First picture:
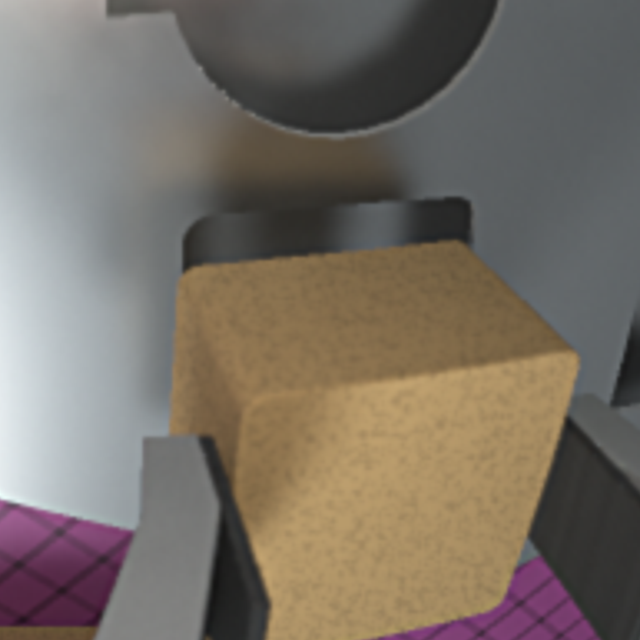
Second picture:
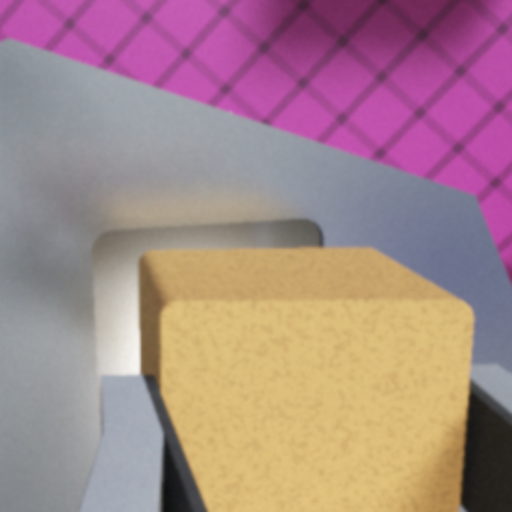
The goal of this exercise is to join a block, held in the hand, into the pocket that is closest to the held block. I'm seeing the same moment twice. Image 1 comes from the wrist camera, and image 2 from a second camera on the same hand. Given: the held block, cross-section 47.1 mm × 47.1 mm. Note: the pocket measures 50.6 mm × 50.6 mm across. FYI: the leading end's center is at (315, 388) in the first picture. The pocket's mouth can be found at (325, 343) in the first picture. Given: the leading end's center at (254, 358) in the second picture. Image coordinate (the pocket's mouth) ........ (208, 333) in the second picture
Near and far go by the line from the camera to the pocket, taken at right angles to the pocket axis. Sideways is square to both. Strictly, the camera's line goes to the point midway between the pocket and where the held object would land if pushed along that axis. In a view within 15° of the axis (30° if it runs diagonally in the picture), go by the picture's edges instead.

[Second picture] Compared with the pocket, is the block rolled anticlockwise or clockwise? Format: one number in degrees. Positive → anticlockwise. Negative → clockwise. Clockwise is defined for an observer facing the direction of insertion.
-1

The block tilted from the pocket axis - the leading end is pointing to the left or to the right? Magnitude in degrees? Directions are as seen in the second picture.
5 degrees right

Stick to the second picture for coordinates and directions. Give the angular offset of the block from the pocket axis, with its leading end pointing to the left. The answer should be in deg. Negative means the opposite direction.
-5
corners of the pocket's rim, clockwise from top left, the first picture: (182, 216), (480, 194), (437, 444), (175, 474)
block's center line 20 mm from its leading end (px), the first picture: (363, 466)
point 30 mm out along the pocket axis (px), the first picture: (382, 452)
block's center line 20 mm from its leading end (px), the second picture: (284, 404)
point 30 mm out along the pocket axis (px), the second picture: (255, 393)
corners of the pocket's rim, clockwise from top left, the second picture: (91, 231), (323, 217), (322, 431), (100, 441)
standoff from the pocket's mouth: 13.3 mm
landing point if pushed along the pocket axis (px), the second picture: (234, 334)
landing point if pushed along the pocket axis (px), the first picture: (294, 342)
